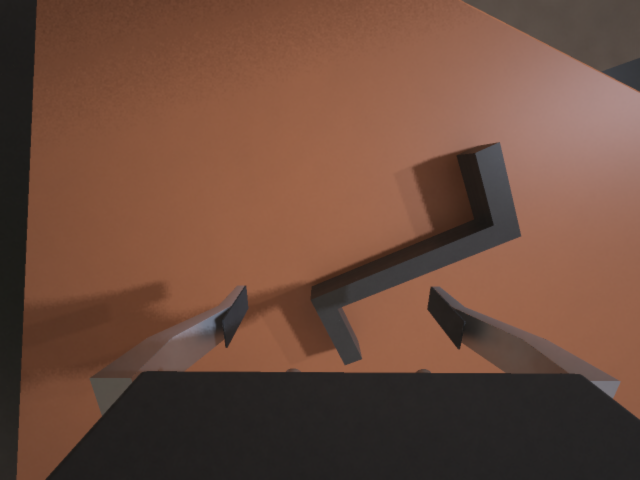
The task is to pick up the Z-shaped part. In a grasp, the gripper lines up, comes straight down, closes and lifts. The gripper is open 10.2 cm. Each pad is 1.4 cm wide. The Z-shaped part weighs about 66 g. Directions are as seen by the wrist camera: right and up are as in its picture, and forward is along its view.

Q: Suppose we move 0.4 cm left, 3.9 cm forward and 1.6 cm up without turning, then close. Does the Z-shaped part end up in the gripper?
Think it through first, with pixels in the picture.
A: Open fingertips: (259, 262) and (398, 263)
Their height above the table: 1.0 cm
Way in: a finger hits the Z-shaped part at (404, 261).
Answer: No
